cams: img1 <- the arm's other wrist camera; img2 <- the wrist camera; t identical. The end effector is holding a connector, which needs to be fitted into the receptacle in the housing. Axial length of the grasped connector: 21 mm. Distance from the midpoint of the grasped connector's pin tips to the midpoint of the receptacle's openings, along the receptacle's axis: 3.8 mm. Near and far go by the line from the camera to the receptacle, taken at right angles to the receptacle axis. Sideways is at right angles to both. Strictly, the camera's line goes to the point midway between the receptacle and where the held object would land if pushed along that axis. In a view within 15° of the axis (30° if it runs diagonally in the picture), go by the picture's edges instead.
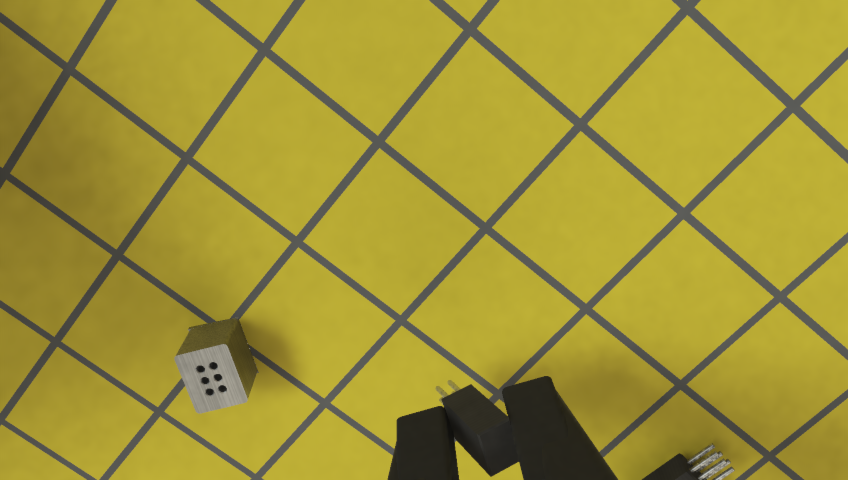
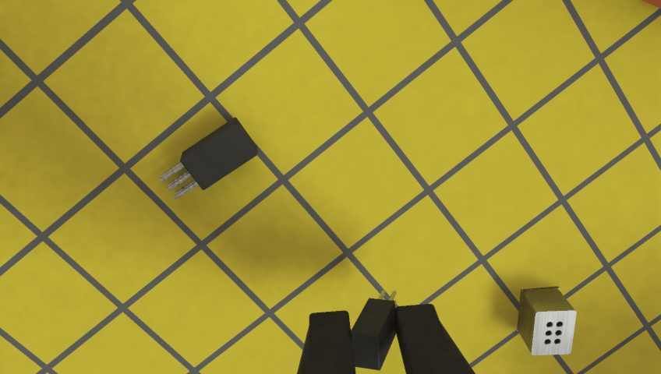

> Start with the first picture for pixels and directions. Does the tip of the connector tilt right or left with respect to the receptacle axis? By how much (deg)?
Left, 19°

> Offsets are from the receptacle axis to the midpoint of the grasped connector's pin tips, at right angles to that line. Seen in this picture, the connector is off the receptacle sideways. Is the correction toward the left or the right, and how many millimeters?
Toward the left, 44.2 mm

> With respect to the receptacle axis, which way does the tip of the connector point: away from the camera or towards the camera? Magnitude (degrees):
Away, 9°

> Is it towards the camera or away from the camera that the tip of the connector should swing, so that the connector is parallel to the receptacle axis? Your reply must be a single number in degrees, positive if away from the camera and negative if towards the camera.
-9

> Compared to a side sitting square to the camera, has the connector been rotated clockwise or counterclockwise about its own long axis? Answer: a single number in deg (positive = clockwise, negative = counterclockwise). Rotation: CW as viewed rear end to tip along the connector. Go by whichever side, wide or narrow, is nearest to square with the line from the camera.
23
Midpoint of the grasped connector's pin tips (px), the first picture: (447, 396)
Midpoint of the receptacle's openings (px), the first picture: (211, 379)
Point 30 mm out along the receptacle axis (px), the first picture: (168, 477)
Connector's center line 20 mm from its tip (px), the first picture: (497, 444)
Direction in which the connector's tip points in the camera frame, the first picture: [-0.38, -0.23, 0.90]
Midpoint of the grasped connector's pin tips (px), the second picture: (389, 301)
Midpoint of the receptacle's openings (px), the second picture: (553, 333)
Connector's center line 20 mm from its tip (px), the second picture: (366, 348)
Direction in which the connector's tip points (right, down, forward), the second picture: [0.33, -0.34, 0.88]
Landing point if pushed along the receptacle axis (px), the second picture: (387, 293)
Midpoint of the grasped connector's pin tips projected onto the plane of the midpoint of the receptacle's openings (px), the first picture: (446, 386)
